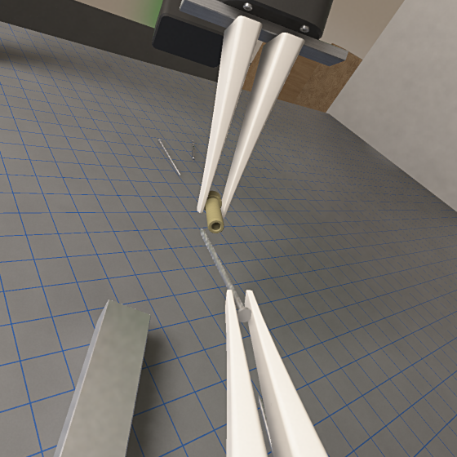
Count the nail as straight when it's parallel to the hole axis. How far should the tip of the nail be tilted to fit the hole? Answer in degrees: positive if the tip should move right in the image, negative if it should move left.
+10°
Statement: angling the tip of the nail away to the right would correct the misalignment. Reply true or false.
true
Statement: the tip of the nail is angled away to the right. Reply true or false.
false
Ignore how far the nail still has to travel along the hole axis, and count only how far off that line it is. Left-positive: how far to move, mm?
-8.3 mm
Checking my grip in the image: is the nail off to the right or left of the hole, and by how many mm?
Left, 8.3 mm
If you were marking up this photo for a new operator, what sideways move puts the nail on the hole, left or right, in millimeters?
Right, 8.3 mm
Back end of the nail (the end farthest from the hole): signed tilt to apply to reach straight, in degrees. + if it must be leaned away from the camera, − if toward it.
3°
